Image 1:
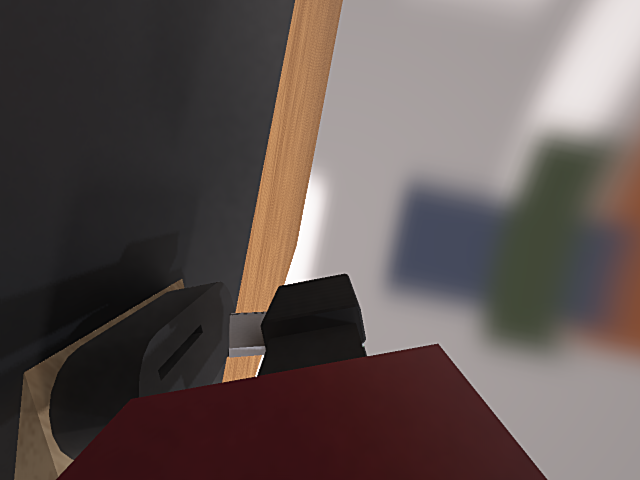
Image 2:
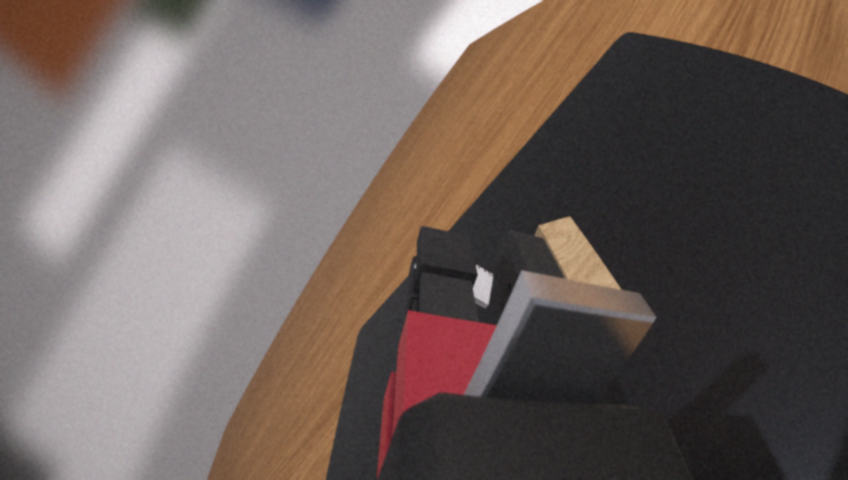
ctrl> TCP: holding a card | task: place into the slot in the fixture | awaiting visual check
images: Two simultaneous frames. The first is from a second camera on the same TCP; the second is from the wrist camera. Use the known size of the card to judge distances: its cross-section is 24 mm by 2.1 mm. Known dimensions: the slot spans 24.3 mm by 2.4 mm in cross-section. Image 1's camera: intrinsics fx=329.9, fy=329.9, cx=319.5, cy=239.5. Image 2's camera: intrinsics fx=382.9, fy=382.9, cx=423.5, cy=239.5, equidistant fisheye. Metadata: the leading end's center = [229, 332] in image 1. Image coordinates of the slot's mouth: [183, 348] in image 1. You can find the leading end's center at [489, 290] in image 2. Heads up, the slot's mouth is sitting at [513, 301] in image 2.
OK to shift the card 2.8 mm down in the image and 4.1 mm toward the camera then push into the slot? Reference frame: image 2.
Not yet. Tilt the card's rear end 19° down in the image and 5° toward the camera, pivoting on its leading end. Then make that move, and push it straight in.
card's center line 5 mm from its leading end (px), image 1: [249, 331]
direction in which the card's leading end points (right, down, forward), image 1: [-0.97, -0.01, -0.25]
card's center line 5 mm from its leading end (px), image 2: [479, 284]
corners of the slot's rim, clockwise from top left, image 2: [509, 282], [520, 319], [518, 323], [507, 286]
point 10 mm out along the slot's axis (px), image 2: [491, 297]
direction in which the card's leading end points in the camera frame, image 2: [0.87, 0.50, -0.01]
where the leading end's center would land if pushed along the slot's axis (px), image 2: [511, 294]
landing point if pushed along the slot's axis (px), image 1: [191, 339]
